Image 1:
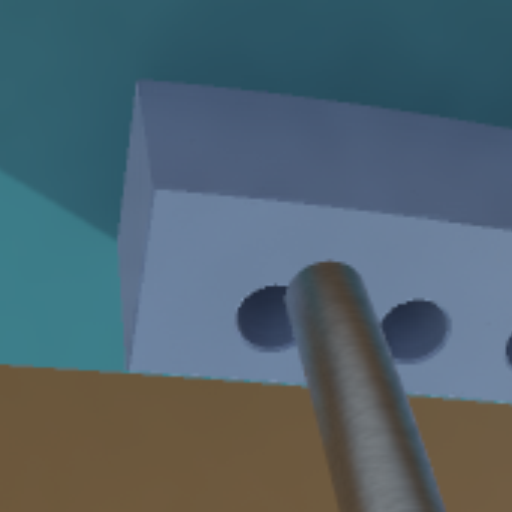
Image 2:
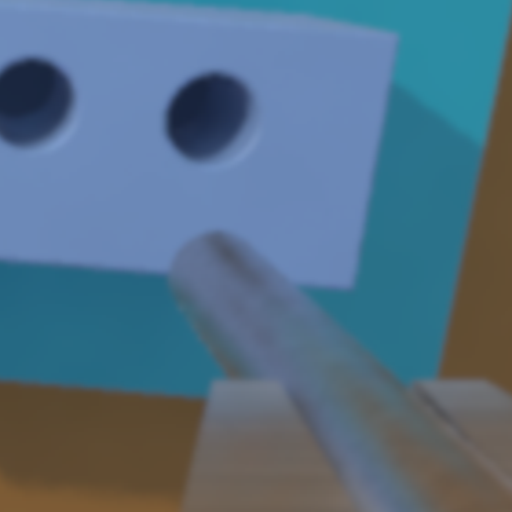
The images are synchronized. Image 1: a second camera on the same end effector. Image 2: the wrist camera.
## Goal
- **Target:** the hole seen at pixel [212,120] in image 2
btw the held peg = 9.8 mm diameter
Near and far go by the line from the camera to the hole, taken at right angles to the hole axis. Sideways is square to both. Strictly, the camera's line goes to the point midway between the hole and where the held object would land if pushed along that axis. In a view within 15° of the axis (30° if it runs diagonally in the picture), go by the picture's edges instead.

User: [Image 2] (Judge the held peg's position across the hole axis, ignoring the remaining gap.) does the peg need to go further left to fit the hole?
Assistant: no
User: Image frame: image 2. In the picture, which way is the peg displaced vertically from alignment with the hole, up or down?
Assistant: Down
